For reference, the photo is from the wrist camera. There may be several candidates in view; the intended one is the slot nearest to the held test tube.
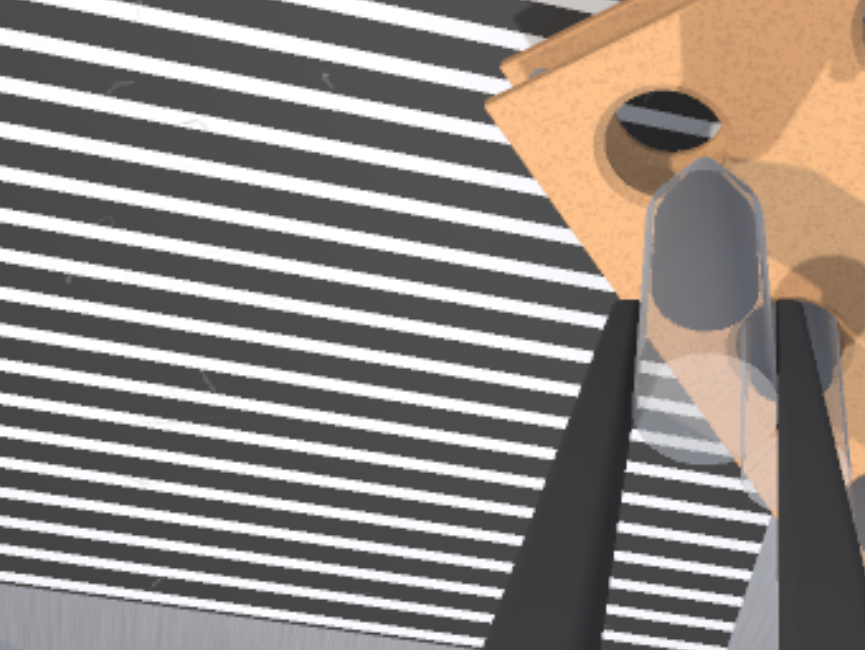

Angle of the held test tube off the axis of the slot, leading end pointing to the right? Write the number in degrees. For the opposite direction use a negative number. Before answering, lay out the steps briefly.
Leading end at (704, 168)
50 mm back along its center line: (705, 358)
If it were straight, that would be at (692, 359)
The difference has a component of 13.4 px to the right
At about 7.67 px/mm, that's 13.4 / 7.67 = 1.7 mm
Its rear end leans asin(1.7 / 50) = 2° that way, so its leading end points to the left
So: -2

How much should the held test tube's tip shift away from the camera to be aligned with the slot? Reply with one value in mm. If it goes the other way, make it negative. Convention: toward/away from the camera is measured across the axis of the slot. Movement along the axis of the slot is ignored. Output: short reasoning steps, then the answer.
Leading end at (704, 168), slot at (665, 150)
Gap along the axis ≈ 3.7 mm
Pushed straight in, it lands at (705, 157)
Its miss has a component of 3.6 px further from the camera
Scale that way ≈ 5.26 px/mm
Offset = 3.6 / 5.26 = 0.7 mm
So: -0.7

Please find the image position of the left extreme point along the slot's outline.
(603, 144)

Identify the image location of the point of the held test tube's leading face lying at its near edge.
(705, 156)

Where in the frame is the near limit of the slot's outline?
(669, 94)

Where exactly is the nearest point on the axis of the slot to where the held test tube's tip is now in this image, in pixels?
(664, 161)
